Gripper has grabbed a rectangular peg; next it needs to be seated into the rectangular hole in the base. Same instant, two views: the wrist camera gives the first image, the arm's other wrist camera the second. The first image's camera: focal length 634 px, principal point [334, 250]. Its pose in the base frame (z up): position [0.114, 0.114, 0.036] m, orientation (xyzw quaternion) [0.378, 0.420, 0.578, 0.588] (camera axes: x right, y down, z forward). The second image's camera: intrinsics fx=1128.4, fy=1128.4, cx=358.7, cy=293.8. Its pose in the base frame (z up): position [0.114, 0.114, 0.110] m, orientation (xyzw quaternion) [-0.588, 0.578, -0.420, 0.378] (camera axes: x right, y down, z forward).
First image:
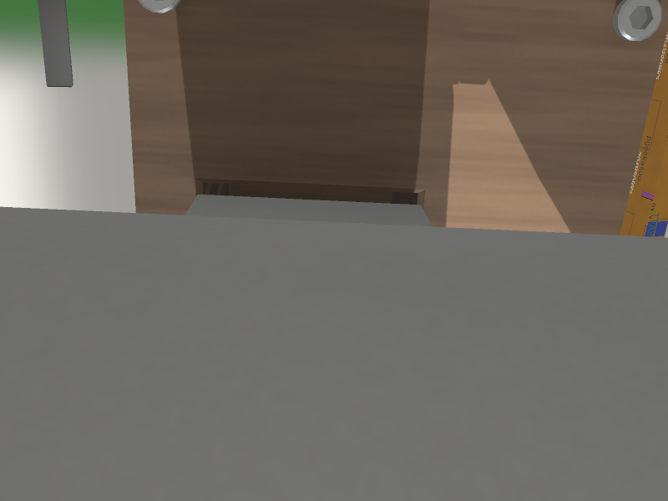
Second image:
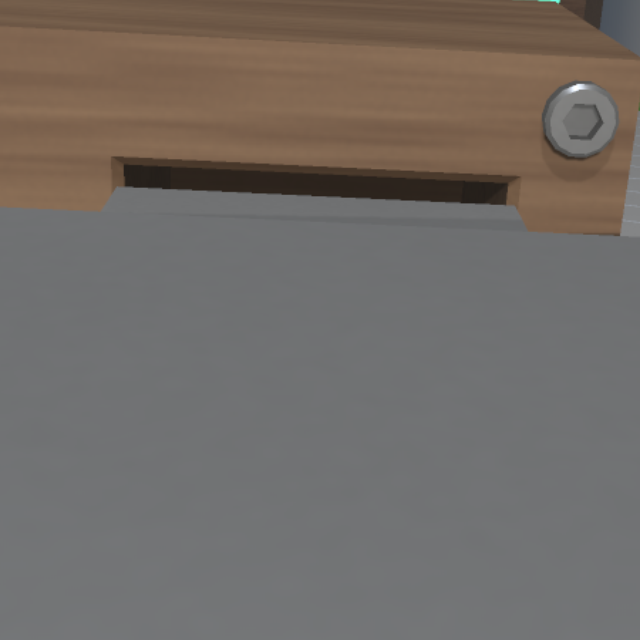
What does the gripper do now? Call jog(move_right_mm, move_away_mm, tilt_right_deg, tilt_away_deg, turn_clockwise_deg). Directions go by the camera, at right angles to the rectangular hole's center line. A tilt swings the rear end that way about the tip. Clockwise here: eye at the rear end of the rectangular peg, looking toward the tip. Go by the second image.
jog(-0.1, -0.1, 0, 0, 0)
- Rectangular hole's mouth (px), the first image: [309, 237]
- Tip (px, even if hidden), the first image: [308, 244]
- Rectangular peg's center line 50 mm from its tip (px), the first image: [299, 433]
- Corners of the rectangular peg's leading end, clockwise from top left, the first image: [206, 199], [411, 209], [403, 286], [208, 278]
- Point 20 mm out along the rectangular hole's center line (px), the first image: [307, 284]
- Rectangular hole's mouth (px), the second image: [313, 261]
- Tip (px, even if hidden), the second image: [313, 276]
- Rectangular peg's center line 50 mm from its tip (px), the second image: [299, 608]
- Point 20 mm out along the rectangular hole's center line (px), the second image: [309, 345]
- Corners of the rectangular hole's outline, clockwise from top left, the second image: [122, 167], [509, 185], [492, 349], [125, 334]
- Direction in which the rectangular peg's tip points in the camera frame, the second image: [-0.02, -0.36, 0.93]
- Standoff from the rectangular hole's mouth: 3.9 mm
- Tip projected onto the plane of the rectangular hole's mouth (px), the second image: [314, 262]
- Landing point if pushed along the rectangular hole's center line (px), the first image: [308, 236]
